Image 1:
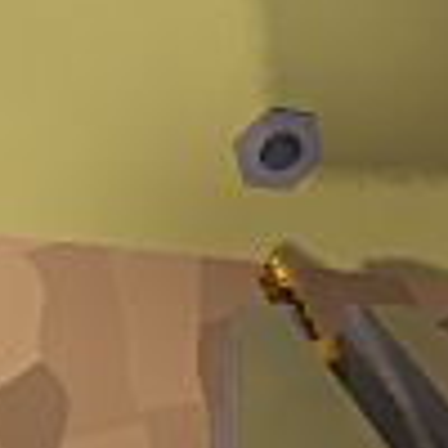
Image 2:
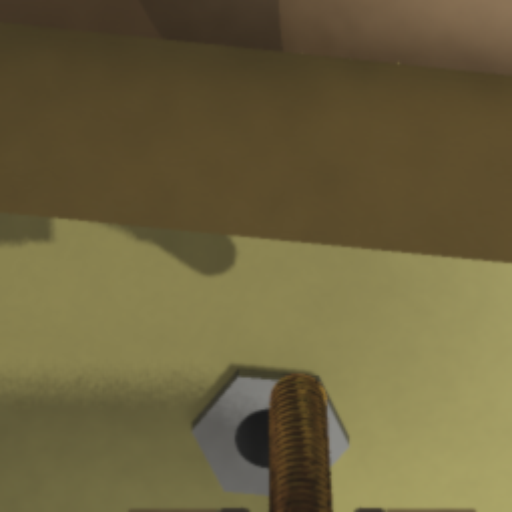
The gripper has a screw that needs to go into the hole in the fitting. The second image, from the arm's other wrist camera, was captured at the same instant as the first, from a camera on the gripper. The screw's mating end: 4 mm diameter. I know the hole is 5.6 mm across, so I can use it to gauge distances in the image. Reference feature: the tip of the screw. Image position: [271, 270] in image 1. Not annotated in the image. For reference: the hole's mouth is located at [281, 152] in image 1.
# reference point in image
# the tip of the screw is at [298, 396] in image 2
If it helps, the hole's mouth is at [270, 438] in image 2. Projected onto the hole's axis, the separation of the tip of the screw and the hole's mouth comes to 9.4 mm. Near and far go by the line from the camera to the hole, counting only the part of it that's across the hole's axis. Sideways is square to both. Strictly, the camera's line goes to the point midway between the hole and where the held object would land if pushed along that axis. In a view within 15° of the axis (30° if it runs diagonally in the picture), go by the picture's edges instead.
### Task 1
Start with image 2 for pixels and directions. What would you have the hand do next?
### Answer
Shift the screw 2 mm left and 11 mm away from the camera. Then guide it straight in.
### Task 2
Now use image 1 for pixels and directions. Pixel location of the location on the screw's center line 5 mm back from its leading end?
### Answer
[284, 295]
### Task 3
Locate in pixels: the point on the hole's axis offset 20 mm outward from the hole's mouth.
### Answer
[337, 247]
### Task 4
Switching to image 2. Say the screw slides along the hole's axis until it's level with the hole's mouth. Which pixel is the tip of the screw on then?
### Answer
[296, 318]
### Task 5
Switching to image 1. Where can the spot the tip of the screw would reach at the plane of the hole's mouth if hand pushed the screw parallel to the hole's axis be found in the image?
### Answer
[249, 225]
